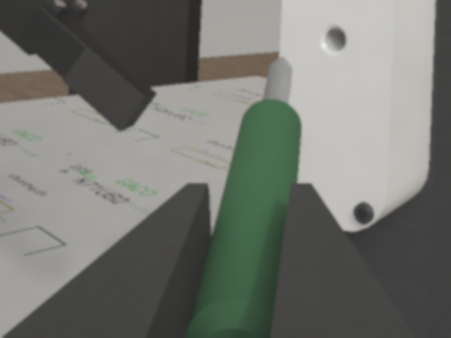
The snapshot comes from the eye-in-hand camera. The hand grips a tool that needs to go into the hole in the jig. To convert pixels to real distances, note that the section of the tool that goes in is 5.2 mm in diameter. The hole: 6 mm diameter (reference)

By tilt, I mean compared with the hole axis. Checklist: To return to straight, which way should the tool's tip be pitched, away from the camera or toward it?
The tip should be pitched 25° toward the camera.
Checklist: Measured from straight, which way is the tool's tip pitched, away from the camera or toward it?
The tip is pitched 25° away from the camera.
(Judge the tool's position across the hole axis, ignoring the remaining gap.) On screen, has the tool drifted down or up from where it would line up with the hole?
Down
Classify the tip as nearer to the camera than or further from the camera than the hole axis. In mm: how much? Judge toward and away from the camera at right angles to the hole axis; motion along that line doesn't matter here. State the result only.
further, 2 mm
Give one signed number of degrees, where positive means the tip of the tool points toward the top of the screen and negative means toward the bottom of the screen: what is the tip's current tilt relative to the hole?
20
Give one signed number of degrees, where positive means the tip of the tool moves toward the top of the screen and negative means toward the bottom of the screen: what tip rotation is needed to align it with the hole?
-20
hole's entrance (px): (333, 40)
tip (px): (282, 58)
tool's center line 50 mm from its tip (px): (264, 169)
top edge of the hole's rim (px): (331, 28)
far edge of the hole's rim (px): (323, 41)
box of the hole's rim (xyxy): [323, 28, 344, 52]
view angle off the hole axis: 29 degrees
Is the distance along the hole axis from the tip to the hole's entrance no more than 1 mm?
no
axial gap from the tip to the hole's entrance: 21 mm
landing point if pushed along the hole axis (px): (327, 49)
